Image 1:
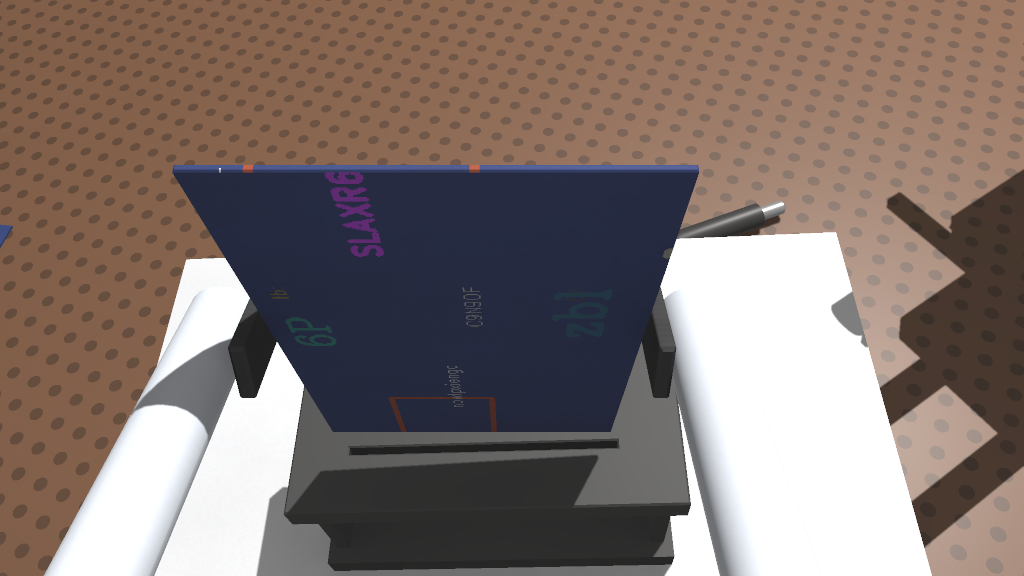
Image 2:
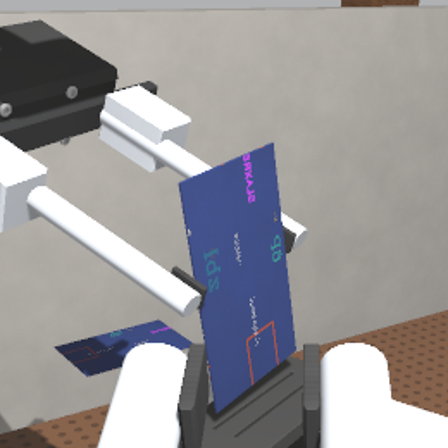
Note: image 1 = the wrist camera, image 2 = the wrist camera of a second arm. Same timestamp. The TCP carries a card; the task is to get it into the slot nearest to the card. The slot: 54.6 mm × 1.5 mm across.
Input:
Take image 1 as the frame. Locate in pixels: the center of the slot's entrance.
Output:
(481, 447)

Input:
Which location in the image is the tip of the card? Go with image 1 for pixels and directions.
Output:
(471, 430)

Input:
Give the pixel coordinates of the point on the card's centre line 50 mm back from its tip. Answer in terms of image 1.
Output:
(456, 319)

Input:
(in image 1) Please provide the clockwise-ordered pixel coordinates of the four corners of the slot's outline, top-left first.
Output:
(353, 447), (613, 440), (613, 447), (352, 454)

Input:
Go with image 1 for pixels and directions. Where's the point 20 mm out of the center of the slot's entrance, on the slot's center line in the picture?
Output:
(471, 403)

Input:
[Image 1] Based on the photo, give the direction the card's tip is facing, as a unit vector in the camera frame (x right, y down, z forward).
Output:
[0.00, 0.47, 0.88]

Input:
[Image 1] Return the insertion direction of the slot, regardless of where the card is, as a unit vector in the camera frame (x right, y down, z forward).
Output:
[0.07, 0.56, 0.83]

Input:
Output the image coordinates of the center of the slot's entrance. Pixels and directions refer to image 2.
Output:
(255, 398)

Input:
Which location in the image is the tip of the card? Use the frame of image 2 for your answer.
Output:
(258, 379)

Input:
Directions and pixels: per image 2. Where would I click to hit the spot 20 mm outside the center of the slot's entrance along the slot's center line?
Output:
(256, 352)

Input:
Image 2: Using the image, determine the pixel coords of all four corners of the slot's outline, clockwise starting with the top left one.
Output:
(213, 426), (290, 371), (293, 373), (216, 428)

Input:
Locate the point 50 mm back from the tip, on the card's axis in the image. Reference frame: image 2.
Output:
(242, 259)

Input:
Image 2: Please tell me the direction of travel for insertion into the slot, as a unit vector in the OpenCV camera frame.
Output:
[-0.04, 0.90, 0.44]

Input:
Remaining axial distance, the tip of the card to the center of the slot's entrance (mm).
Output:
7.8 mm

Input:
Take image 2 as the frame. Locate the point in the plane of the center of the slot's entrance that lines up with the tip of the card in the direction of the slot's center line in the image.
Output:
(258, 397)

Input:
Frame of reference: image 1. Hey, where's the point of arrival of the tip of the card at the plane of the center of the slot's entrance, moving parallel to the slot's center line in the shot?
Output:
(476, 446)

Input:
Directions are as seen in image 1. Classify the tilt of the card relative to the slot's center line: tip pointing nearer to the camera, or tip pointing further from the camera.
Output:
Further

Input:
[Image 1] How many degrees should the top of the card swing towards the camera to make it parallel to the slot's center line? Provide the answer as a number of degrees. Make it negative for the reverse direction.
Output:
-7.2

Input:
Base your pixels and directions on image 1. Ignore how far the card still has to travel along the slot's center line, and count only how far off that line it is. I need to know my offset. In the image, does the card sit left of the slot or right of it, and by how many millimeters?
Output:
Left of it, 1.1 mm

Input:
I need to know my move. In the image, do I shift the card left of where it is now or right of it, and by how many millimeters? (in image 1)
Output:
Right of it, 1.1 mm

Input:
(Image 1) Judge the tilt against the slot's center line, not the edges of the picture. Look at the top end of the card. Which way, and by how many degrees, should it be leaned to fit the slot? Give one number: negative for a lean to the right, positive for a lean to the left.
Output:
+2.2°

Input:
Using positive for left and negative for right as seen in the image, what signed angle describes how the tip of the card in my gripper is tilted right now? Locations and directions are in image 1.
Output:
2.2°
